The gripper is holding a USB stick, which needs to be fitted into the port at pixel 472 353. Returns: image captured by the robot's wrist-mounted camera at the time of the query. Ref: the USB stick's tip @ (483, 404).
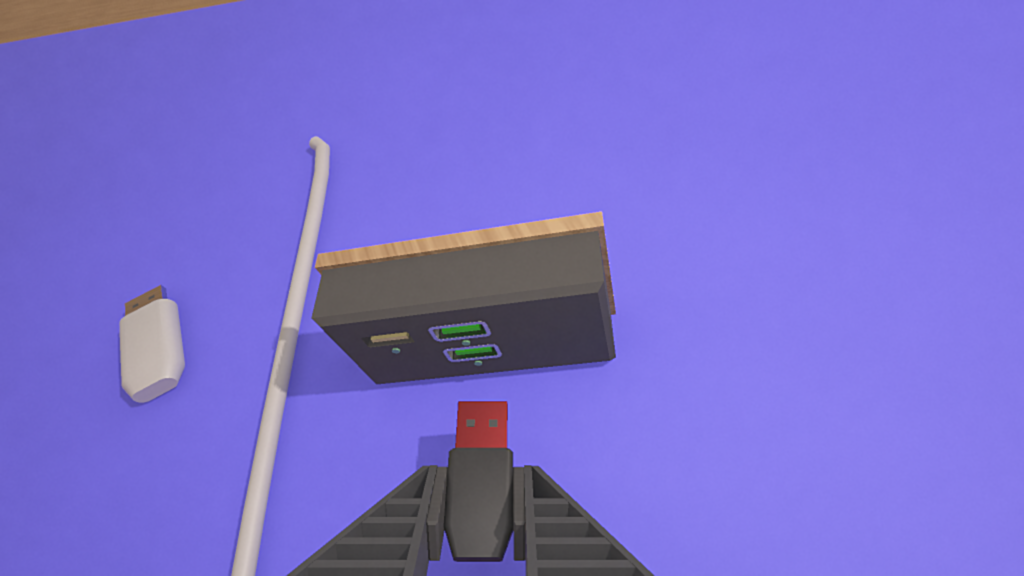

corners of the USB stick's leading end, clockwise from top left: (457, 400), (507, 400), (507, 408), (459, 408)
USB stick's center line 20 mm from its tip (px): (480, 488)

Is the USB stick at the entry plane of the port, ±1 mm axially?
no
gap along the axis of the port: 15.3 mm
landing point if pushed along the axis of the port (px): (484, 348)

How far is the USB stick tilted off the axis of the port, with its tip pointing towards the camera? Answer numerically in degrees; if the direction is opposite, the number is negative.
-1

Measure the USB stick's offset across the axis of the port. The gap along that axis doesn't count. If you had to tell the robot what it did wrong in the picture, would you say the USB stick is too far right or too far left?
I'd say it's too far right.

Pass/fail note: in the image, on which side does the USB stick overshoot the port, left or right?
Right

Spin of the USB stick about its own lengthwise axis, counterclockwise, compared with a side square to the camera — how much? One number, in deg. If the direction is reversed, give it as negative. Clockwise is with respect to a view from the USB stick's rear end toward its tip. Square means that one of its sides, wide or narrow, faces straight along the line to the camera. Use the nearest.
3

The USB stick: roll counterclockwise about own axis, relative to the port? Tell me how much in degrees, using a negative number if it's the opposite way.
-13

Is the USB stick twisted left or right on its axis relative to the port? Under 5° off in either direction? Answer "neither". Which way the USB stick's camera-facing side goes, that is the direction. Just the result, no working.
right

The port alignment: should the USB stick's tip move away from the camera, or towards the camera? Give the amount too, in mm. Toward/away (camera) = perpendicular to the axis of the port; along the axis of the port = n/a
2.5 mm away

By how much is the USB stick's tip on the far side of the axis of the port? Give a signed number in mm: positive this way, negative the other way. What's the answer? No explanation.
-2.5
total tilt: 1°
